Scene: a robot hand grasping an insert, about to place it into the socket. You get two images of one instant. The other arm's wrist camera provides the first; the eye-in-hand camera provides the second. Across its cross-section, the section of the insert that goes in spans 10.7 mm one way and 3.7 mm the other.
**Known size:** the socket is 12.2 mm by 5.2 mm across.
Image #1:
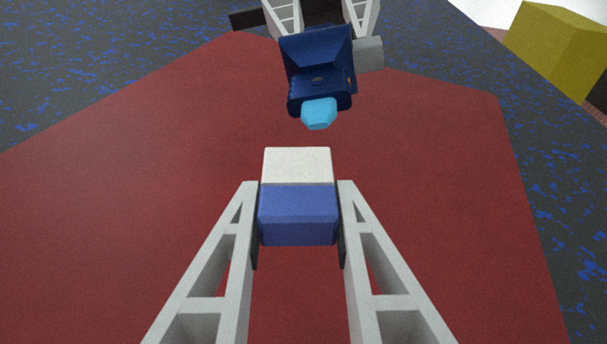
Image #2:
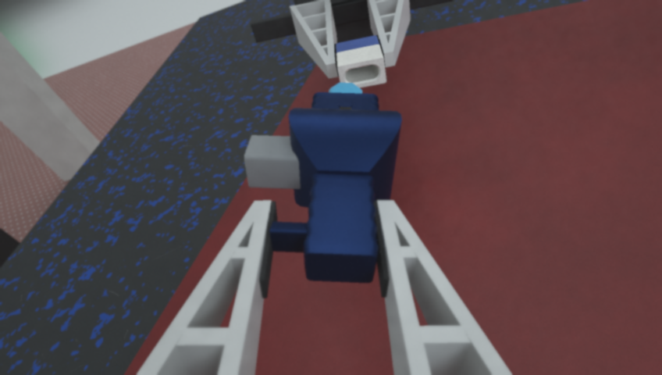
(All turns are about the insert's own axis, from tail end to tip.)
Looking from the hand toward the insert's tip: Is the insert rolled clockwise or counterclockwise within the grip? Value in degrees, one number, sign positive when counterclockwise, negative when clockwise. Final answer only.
0
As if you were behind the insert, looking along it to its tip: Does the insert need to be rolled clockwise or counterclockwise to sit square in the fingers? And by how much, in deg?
0°
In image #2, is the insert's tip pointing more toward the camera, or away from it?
away
